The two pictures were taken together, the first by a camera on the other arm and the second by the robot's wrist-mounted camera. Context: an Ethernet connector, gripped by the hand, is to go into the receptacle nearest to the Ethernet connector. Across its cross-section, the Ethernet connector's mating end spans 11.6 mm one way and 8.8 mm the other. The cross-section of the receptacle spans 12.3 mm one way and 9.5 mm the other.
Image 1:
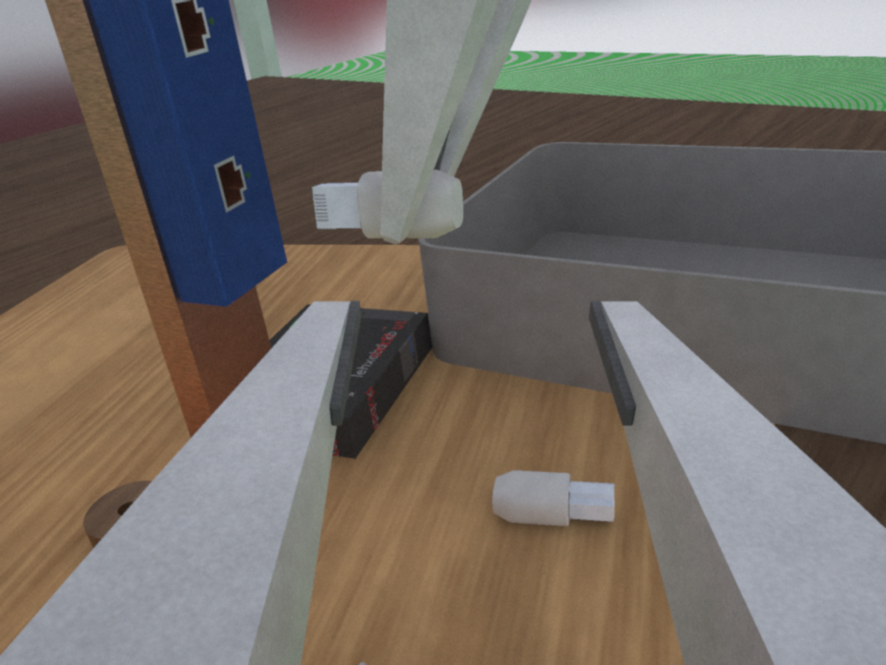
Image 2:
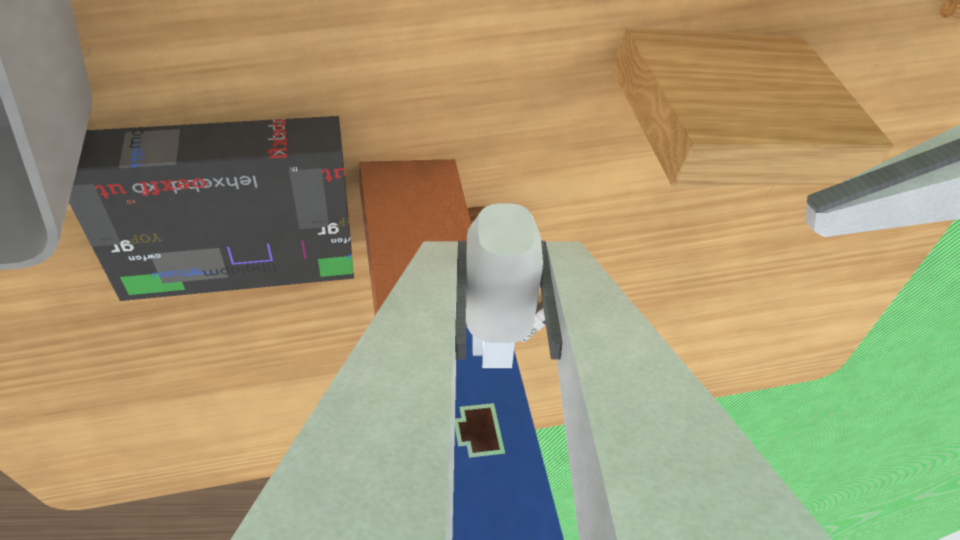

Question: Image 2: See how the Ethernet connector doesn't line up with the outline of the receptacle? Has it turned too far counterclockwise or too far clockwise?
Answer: clockwise
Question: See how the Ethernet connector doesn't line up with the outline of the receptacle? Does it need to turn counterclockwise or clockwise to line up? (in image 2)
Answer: counterclockwise
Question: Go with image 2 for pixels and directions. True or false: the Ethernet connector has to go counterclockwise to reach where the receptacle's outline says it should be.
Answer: True.
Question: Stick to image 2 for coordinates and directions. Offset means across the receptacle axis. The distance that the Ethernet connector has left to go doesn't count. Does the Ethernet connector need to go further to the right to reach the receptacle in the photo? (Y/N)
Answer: Y
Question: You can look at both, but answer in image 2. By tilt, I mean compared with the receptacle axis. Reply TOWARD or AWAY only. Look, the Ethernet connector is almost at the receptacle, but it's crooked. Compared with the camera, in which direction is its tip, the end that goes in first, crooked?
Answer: AWAY
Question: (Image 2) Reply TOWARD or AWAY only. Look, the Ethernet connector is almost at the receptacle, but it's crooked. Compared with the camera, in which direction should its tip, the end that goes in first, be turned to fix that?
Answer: TOWARD
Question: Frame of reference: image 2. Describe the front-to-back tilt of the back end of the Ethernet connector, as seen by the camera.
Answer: Leaning toward the camera
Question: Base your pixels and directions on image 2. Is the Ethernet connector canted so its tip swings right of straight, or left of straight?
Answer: Right
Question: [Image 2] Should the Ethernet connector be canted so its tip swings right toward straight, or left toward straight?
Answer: Left
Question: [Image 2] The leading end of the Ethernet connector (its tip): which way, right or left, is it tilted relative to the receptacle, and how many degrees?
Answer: Right, 6°
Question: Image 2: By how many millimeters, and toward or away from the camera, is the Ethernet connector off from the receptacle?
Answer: 5.1 mm away from the camera.
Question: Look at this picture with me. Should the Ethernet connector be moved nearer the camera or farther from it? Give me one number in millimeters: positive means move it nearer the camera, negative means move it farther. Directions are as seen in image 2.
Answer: +5.1 mm
